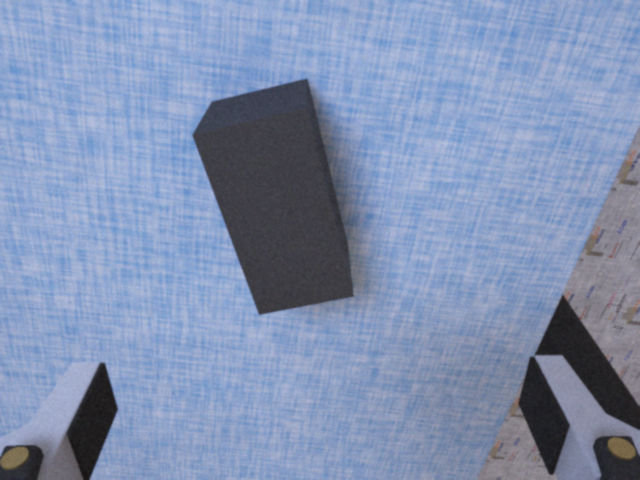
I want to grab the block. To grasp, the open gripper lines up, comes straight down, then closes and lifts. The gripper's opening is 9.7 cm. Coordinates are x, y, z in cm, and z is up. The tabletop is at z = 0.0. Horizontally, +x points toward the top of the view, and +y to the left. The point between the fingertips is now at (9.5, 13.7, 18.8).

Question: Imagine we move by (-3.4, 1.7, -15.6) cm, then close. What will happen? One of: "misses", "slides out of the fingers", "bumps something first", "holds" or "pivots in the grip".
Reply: holds

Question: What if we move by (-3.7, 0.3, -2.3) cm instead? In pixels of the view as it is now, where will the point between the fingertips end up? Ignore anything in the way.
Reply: (308, 415)

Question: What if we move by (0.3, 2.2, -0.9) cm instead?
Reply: (229, 348)

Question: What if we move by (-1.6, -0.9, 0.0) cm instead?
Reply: (356, 429)

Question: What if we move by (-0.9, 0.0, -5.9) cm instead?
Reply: (316, 274)
